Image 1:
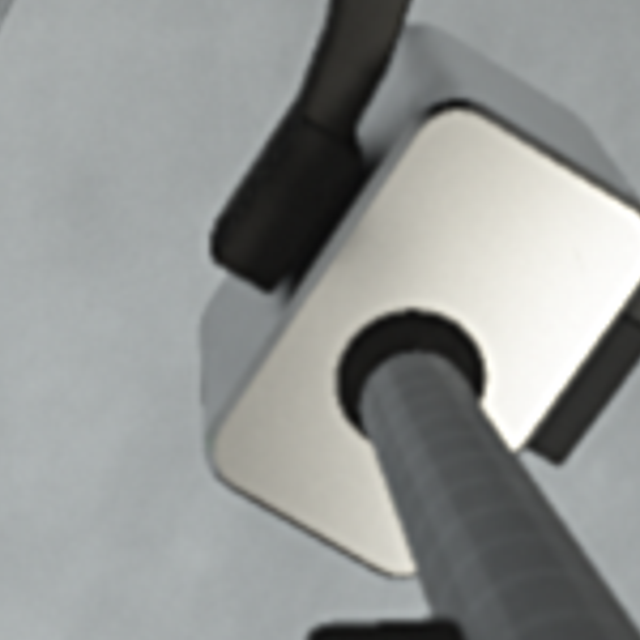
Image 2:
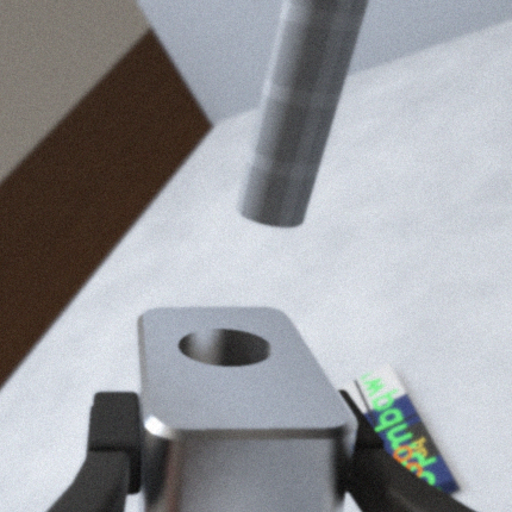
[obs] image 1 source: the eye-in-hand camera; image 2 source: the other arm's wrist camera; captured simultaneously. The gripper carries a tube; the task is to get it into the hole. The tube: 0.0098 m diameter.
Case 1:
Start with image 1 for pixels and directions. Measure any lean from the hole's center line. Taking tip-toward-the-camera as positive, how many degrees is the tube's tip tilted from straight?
-12 degrees
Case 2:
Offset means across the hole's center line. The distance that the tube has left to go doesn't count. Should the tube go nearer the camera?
No
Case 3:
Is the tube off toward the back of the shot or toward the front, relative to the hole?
Toward the front
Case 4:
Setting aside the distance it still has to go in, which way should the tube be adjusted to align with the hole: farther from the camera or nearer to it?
Farther
